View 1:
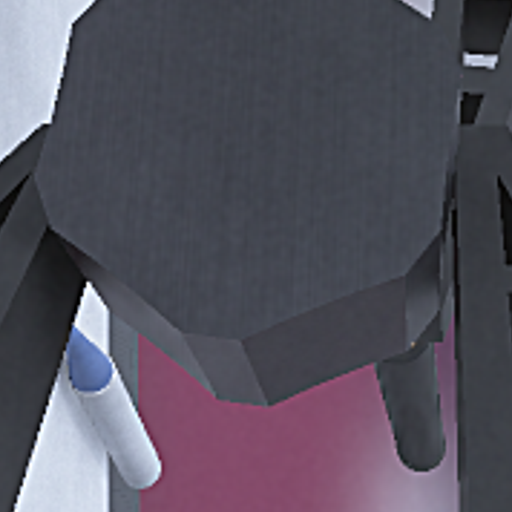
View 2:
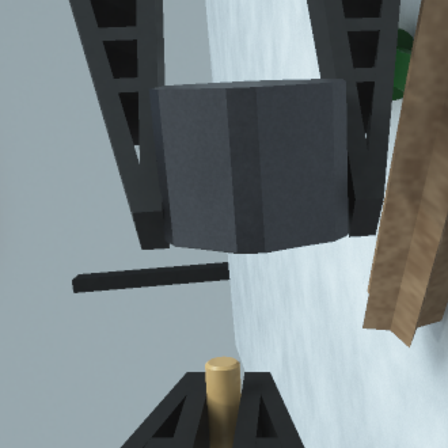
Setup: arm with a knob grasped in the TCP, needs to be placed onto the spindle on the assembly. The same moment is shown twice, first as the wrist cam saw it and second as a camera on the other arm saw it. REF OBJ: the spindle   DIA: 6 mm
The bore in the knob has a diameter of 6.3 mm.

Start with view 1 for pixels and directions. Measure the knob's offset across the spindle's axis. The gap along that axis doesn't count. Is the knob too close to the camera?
Yes.

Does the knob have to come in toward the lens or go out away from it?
out

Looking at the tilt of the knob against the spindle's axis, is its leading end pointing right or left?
left

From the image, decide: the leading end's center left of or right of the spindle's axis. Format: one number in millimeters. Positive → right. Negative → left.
-9.2

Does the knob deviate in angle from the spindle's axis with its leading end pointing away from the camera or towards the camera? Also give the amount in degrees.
towards, 1 degree

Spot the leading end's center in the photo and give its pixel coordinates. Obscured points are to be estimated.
(277, 221)

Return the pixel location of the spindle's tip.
(375, 207)

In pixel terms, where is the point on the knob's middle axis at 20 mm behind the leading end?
(256, 142)

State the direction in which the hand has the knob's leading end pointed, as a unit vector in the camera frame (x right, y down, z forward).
[-0.01, 0.41, 0.91]

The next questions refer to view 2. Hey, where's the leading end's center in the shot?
(259, 231)

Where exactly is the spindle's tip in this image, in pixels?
(222, 361)

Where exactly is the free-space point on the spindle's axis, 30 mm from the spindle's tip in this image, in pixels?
(213, 183)

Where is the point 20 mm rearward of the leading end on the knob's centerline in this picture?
(251, 108)

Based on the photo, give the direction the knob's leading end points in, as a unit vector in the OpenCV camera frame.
[0.04, 0.93, 0.37]

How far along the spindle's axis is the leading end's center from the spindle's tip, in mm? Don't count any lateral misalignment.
20.8 mm

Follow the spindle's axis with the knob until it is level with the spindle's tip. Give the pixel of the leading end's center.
(262, 345)

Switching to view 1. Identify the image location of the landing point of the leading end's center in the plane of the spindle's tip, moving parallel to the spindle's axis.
(301, 280)

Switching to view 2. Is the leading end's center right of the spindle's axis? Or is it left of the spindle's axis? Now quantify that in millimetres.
right, 7.1 mm
